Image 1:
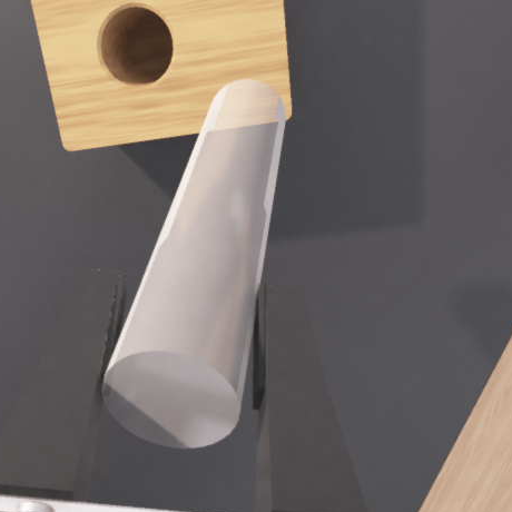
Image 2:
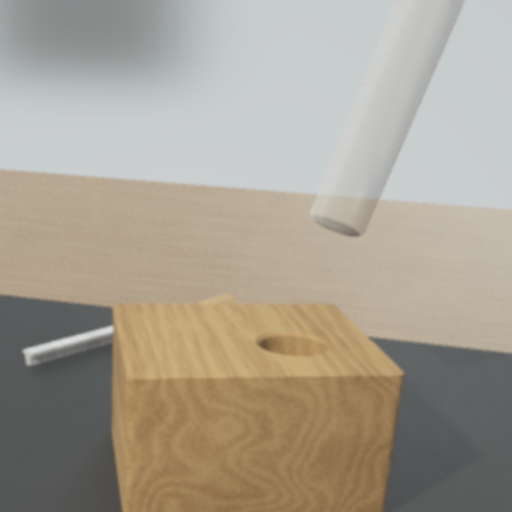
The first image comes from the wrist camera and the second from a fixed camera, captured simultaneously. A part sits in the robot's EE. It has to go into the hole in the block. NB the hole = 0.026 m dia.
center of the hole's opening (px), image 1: [136, 47]
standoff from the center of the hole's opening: 37.2 mm
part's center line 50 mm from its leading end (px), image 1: [225, 197]
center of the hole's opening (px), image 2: [292, 343]
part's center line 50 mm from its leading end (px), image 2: [386, 104]
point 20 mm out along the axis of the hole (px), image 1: [125, 49]
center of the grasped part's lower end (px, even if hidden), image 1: [247, 116]
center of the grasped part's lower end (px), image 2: [336, 226]
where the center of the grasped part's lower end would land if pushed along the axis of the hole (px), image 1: [249, 103]
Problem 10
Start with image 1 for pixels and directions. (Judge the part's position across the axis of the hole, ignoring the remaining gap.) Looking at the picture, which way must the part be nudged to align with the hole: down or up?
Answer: Up
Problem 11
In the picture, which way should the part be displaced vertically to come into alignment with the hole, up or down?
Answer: Up
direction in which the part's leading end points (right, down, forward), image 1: [0.19, -0.64, 0.75]
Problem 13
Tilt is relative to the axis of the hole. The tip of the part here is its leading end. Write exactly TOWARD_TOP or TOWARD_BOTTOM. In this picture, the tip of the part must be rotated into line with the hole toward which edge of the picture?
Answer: TOWARD_BOTTOM
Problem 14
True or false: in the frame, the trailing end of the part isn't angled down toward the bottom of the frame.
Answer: False
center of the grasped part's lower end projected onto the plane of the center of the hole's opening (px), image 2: [326, 313]
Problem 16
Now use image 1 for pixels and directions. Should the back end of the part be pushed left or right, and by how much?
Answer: Right, 5°
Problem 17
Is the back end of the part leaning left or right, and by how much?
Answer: Left, 5°
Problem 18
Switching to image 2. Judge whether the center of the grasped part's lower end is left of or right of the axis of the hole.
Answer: right
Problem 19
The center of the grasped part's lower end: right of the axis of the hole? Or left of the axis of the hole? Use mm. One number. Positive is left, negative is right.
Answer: -12.1
